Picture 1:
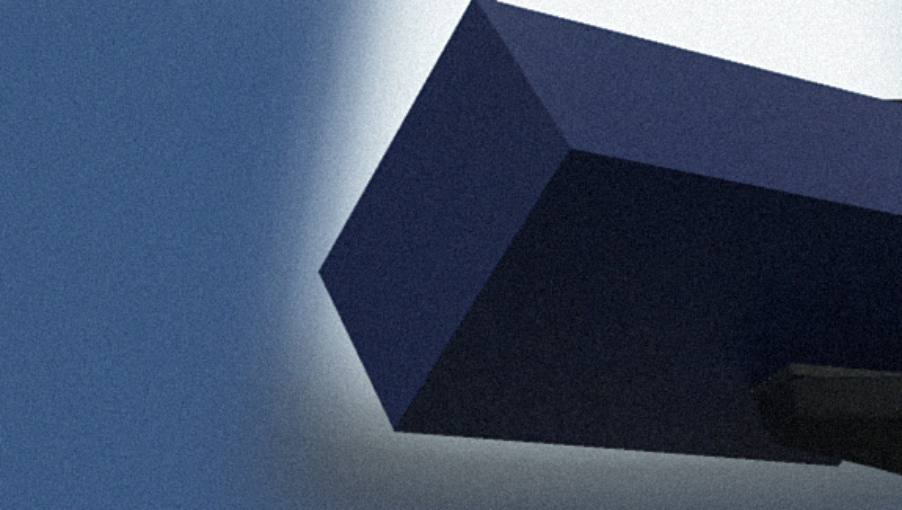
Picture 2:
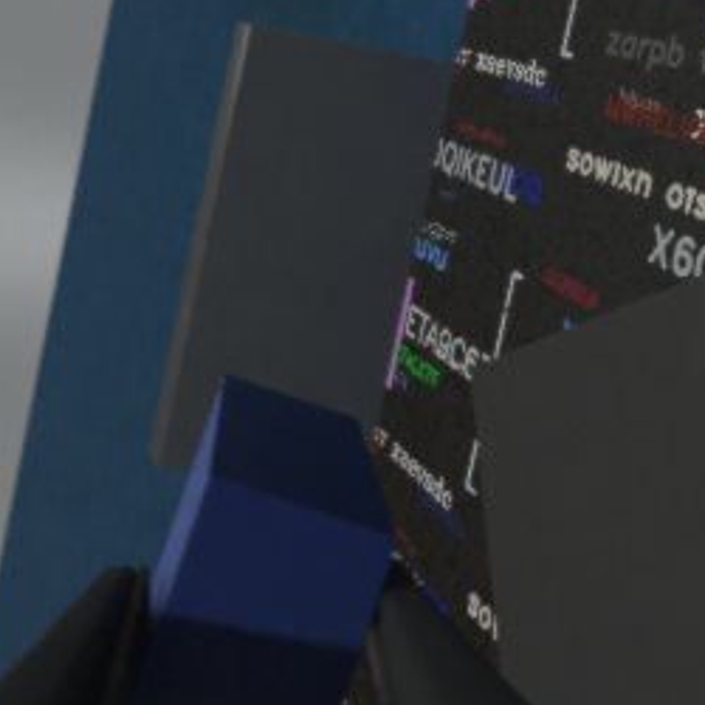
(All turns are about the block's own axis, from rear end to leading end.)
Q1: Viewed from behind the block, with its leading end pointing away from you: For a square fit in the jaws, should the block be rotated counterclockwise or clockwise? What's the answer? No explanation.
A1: Counterclockwise
